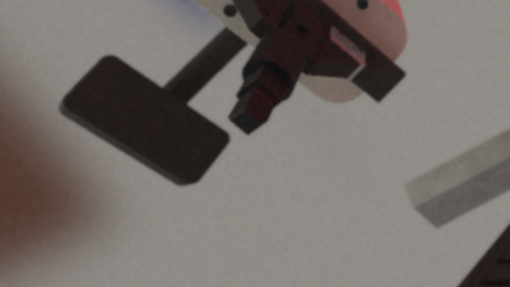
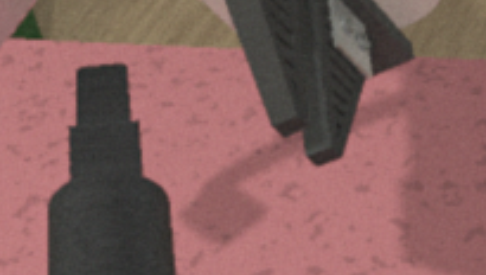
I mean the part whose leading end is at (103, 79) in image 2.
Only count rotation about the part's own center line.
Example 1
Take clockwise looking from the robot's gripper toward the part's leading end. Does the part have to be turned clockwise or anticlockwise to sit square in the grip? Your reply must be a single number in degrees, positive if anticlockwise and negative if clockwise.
-7
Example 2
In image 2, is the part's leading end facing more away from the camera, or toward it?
Away
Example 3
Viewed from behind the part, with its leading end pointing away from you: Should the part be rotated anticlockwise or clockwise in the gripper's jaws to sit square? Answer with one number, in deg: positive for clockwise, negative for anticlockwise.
7
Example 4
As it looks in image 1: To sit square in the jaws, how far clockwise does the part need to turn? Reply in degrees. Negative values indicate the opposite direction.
-7
